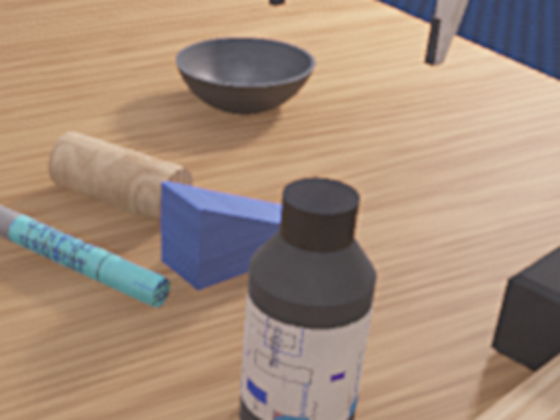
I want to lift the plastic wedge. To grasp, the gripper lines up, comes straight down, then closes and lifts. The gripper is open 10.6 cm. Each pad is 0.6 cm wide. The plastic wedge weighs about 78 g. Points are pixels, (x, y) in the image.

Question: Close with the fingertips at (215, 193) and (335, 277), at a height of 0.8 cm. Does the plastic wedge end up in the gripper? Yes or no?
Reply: Yes
